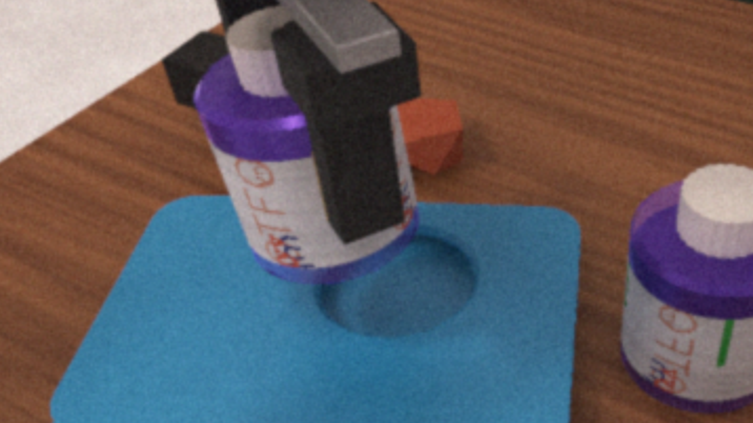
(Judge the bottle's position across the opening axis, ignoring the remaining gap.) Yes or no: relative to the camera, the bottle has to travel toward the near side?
No

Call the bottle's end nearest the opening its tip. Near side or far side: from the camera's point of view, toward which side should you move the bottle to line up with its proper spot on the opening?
Far side

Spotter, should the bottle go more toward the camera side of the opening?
No

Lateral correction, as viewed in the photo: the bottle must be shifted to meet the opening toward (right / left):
Right

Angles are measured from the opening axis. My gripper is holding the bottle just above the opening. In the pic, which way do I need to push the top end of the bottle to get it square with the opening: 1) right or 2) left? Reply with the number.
1

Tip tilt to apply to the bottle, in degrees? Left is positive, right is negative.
+3°

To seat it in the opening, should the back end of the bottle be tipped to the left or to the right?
right

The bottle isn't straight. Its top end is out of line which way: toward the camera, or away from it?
away

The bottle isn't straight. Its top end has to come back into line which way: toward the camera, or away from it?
toward

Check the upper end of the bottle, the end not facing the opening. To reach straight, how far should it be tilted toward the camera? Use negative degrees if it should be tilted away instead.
3°
